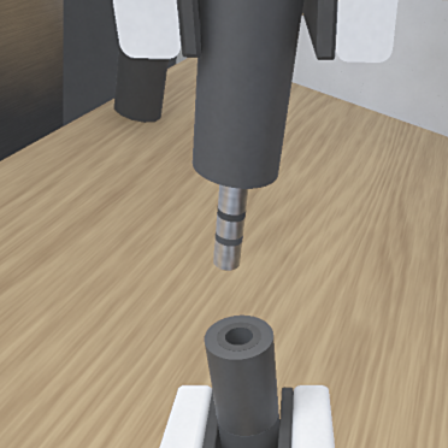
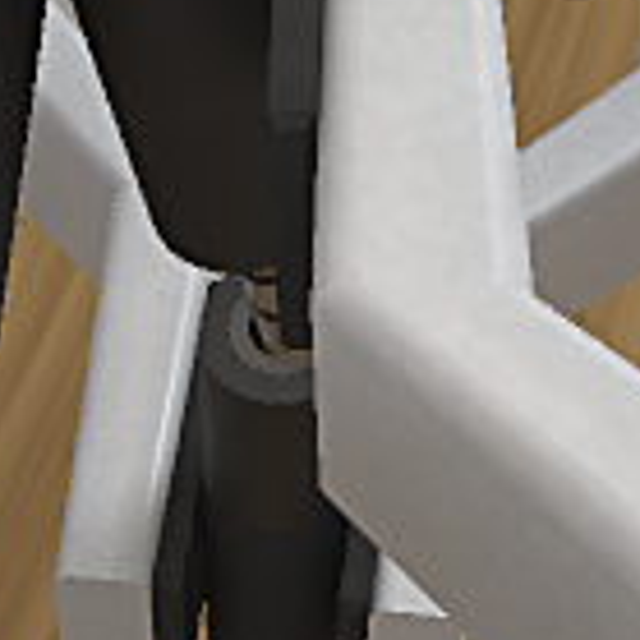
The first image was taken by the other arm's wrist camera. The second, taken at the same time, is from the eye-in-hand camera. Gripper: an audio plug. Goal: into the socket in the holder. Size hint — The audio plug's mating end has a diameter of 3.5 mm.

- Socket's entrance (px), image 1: x=239, y=336
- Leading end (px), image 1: x=226, y=265
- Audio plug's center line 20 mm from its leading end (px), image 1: x=240, y=117
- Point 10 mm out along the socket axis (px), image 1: x=231, y=274
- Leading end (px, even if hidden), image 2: x=297, y=336
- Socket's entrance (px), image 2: x=281, y=327
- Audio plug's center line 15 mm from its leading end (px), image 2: x=246, y=172
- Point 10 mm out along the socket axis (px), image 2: x=283, y=229
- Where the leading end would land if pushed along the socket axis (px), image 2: x=294, y=411
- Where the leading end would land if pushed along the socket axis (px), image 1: x=232, y=313
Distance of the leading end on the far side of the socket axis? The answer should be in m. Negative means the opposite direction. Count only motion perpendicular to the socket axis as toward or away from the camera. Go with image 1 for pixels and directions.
0.0052
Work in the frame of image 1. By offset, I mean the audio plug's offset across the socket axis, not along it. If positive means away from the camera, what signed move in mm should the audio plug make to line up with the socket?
-5.2 mm
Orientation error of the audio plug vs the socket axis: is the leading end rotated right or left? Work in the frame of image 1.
Left
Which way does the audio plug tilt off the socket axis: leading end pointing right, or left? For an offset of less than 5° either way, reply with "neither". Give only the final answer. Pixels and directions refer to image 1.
Left
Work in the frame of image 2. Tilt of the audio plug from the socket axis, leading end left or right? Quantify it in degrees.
10° right
